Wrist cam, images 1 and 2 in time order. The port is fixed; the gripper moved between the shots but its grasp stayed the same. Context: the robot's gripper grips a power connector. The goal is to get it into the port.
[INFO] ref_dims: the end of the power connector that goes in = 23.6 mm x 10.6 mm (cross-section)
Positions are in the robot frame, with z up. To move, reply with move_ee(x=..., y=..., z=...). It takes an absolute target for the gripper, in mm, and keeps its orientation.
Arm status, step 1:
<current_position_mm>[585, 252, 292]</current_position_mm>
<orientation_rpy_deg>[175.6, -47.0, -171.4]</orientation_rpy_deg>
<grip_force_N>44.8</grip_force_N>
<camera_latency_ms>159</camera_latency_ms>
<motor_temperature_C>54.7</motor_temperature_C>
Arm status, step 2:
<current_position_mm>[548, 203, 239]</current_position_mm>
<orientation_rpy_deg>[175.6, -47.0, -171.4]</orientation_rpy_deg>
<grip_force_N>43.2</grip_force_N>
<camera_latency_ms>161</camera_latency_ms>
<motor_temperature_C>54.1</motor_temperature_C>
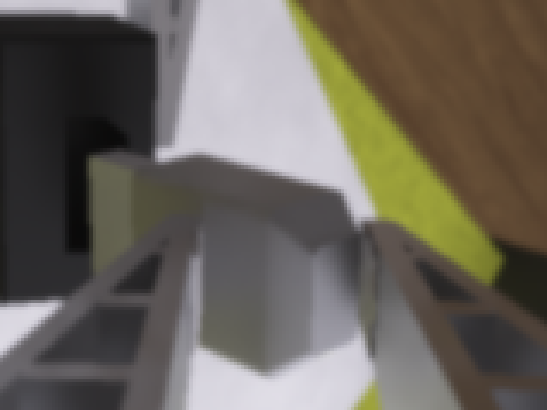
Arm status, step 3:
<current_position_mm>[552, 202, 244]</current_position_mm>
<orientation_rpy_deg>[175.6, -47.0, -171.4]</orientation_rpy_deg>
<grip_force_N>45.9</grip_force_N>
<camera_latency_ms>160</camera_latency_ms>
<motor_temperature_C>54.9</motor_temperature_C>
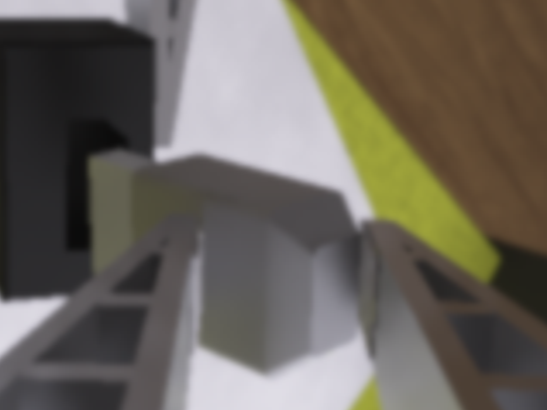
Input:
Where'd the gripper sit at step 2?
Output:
[548, 203, 239]
